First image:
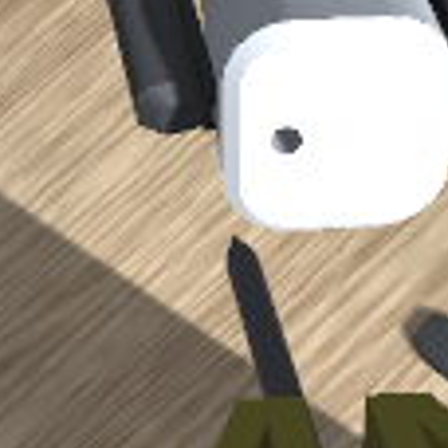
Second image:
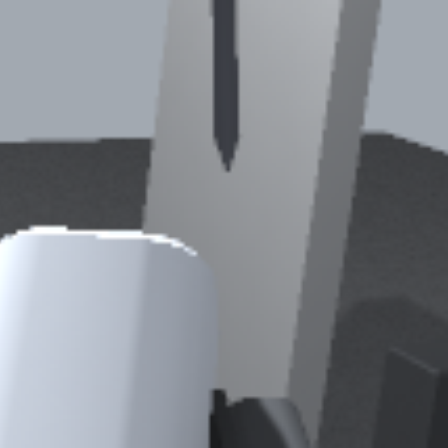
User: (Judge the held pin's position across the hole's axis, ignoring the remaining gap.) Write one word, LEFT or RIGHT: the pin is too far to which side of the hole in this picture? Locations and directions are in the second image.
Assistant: RIGHT

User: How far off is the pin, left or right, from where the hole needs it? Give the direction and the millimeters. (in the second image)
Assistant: 6 mm right

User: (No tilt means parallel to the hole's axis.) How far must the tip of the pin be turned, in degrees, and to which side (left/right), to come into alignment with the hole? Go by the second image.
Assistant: 4.6 degrees, left

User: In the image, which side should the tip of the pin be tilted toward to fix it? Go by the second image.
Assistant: Left

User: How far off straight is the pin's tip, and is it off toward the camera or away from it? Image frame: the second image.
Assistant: 6.5°, away from the camera
